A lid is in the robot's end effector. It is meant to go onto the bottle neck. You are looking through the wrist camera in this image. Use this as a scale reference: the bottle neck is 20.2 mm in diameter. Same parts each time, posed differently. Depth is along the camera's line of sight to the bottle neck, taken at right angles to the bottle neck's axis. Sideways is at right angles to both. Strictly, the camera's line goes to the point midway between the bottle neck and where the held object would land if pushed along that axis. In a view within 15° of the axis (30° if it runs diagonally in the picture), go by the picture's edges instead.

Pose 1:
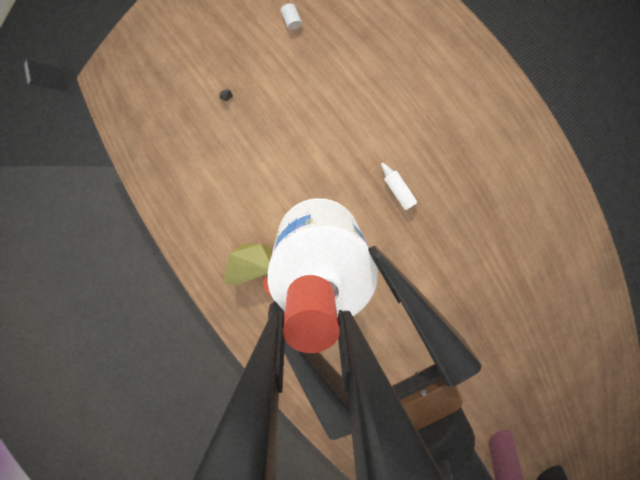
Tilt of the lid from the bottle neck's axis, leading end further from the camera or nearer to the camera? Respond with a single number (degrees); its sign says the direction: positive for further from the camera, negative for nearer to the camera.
-2
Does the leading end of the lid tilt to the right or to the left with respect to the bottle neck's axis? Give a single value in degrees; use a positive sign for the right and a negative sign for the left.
0
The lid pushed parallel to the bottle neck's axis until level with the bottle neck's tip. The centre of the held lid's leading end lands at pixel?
(310, 290)
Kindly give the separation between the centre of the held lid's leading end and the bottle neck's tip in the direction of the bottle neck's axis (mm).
4.8 mm

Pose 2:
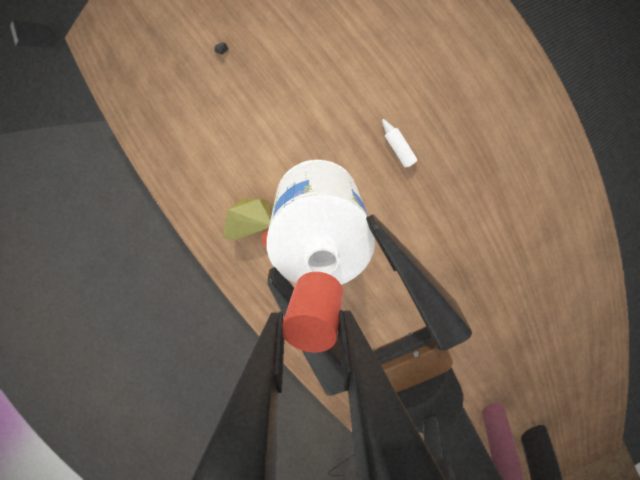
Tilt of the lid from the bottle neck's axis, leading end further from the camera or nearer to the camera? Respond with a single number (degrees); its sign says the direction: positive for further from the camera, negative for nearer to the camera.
1
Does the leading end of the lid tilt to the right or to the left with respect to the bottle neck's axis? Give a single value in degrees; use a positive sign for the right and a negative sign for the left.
11
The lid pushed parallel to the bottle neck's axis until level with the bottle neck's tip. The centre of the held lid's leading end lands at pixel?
(317, 269)
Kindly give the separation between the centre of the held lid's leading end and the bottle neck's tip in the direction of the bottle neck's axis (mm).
18.6 mm

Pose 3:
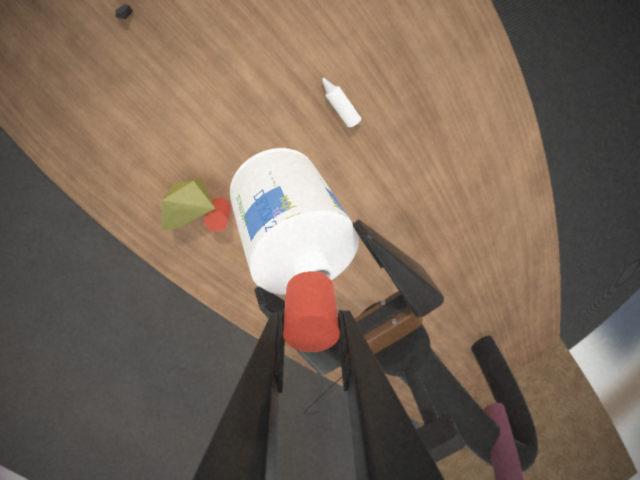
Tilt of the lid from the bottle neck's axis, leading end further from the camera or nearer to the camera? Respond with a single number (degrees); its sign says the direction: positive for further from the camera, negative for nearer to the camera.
20
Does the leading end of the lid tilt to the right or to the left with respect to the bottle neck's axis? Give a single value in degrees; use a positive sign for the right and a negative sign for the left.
14
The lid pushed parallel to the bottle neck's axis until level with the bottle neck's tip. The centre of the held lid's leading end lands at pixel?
(306, 281)
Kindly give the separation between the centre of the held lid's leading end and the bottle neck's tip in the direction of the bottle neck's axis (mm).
5.7 mm

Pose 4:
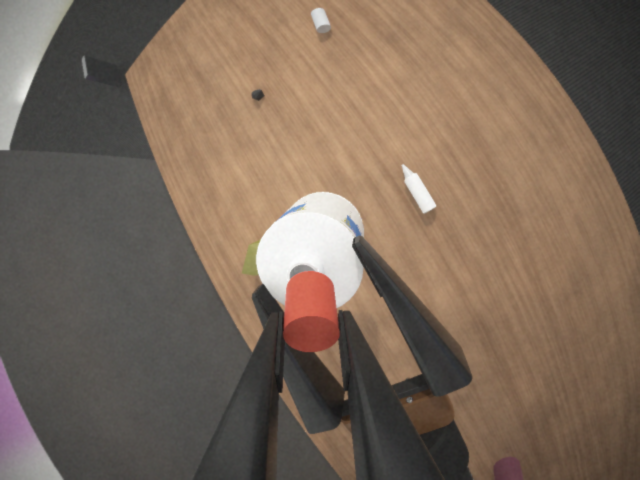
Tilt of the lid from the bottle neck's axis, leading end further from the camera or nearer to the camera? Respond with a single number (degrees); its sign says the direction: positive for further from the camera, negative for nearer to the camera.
-9
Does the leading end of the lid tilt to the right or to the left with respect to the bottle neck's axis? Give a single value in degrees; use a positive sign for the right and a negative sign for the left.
-14
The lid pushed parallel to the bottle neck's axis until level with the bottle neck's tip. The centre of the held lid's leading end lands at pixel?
(313, 281)
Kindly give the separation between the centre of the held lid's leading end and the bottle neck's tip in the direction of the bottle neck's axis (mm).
10.8 mm

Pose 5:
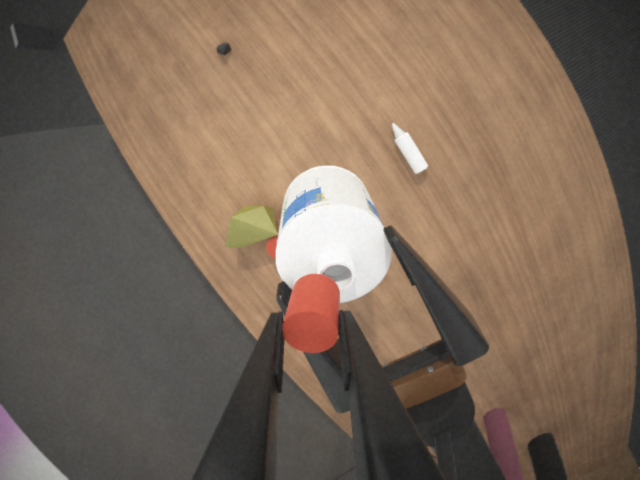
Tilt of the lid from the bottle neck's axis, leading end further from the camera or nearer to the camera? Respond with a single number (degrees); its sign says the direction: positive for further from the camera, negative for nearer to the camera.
6
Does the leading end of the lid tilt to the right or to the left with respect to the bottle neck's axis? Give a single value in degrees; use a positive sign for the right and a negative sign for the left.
7
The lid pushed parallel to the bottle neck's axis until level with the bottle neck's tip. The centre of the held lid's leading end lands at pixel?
(316, 290)
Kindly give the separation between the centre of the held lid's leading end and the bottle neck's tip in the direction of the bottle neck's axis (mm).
2.4 mm
